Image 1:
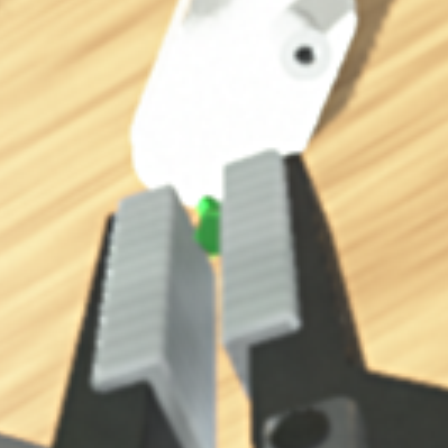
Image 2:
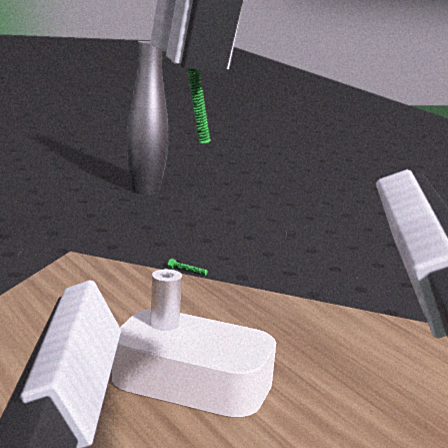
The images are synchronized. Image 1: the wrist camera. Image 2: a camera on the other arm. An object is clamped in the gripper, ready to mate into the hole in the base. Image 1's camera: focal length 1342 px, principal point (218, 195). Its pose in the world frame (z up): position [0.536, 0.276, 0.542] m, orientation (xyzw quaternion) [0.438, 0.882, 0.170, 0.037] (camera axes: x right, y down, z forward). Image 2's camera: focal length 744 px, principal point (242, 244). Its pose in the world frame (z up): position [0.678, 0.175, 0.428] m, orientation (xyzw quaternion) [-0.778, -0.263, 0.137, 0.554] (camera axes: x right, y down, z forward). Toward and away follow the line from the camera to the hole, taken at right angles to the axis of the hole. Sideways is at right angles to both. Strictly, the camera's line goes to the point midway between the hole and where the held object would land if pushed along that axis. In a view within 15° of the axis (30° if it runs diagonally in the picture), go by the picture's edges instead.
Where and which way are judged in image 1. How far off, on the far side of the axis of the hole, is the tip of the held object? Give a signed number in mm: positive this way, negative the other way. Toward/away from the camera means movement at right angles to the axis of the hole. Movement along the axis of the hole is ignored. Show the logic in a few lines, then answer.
Image 1: tip at (207, 204), hole at (306, 56)
Image 2: tip at (204, 141), hole at (167, 275)
Let g be the gap along the axis, d the offset away from image 1's camera, and s the offset to the right in image 1
s ≈ -19.8 mm
In image 1 it looks 9.0 mm out along the axis: 0.27 g + 0.95 d + 0.17 s = 9.0
In image 2 it looks 32.7 mm out along the axis: 0.92 g + 0.14 d + 0.37 s = 32.7
Solving: g = 43.4 mm, d = 0.7 mm
Answer: 0.7

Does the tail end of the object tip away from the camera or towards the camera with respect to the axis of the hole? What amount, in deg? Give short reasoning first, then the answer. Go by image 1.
If it were straight, the object would be seen about 20° from end-on
It's seen about 8° from end-on
Its tail end leans 20 - 8 = 12° towards the camera, so its tip points away from the camera
Answer: 12° towards

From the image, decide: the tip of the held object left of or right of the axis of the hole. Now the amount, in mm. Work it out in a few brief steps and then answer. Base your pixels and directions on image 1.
Tip at (207, 204), hole at (306, 56)
Gap along the axis ≈ 43.4 mm
Pushed straight in, it lands at (186, 108)
Its miss has a component of 130.3 px left
Scale that way ≈ 6.58 px/mm
Offset = 130.3 / 6.58 = 19.8 mm
Answer: 19.8 mm left
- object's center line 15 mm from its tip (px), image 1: (214, 222)
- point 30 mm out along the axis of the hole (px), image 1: (339, 110)
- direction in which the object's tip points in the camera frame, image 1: [-0.06, -0.13, 0.99]
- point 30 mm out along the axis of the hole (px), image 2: (171, 173)
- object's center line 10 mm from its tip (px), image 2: (198, 101)
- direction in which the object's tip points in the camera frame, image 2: [0.13, 0.92, 0.38]
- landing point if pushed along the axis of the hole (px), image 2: (194, 303)
